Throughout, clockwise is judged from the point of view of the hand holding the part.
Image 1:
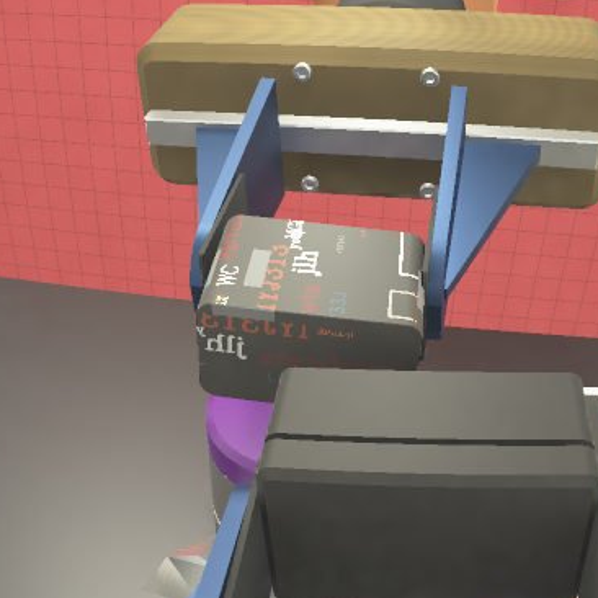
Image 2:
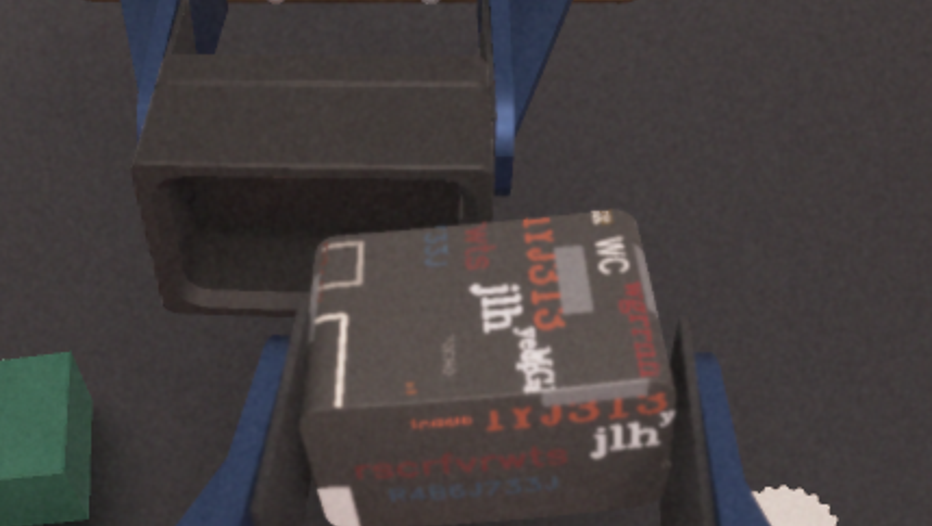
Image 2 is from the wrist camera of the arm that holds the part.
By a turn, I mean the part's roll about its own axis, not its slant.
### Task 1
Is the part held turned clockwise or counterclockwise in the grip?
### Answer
Counterclockwise

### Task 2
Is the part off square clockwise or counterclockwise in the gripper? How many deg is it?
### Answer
Counterclockwise, 6°

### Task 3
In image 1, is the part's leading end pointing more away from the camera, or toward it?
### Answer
Toward
